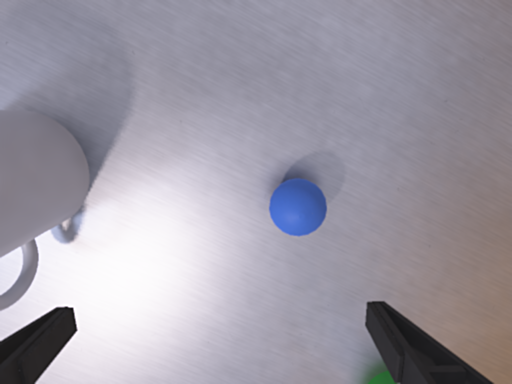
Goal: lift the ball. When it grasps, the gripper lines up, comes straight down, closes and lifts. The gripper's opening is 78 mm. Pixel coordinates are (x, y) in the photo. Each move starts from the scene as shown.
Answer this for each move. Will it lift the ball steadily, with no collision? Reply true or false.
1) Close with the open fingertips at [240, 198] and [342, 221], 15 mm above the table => true
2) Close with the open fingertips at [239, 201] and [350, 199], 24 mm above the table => true
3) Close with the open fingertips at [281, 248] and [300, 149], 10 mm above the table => true
